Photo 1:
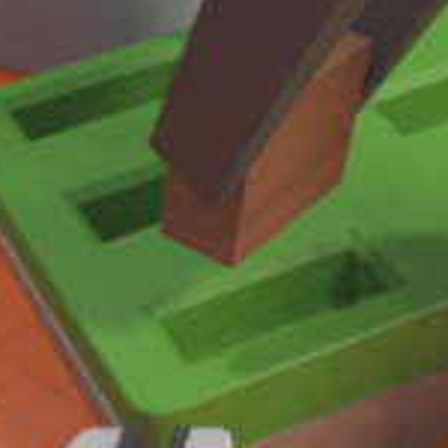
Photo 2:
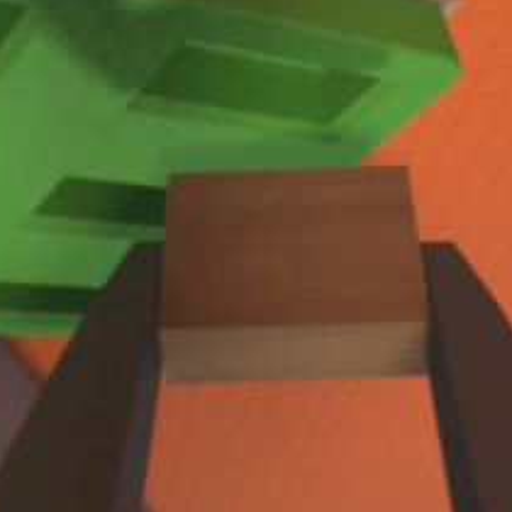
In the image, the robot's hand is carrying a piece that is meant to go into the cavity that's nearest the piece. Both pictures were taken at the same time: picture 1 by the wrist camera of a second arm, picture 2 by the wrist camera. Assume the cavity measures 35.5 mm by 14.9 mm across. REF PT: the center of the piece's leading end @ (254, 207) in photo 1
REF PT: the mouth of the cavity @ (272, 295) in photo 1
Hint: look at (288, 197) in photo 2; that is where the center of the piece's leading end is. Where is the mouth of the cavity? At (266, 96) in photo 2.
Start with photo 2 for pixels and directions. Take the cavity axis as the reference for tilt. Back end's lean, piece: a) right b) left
b

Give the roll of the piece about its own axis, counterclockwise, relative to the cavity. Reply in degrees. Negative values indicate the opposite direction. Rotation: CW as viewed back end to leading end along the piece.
+34.0

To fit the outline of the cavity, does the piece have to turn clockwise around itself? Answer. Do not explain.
Yes

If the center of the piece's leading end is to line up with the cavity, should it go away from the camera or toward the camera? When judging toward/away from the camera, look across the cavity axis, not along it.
Toward

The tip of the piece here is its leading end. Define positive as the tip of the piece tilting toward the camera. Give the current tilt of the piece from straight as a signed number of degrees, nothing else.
-13.8
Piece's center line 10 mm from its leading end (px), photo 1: (264, 149)
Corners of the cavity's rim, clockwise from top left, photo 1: (153, 309), (350, 236), (392, 282), (189, 360)
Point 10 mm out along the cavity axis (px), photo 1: (264, 244)
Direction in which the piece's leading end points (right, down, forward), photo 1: [-0.20, 0.71, 0.67]
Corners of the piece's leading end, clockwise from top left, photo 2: (168, 173), (407, 164), (403, 221), (175, 228)
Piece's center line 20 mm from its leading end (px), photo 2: (294, 323)
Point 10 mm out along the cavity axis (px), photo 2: (280, 154)
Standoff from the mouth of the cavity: 16.4 mm
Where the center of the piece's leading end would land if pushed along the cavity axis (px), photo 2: (265, 99)
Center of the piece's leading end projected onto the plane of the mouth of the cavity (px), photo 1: (268, 293)

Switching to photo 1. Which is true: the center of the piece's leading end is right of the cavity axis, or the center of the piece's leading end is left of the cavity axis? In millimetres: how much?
Left, 0.7 mm

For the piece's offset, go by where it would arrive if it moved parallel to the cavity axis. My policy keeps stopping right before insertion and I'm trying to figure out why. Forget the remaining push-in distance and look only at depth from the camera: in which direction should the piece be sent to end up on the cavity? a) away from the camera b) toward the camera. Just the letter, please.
b

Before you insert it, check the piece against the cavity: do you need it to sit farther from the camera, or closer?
Closer
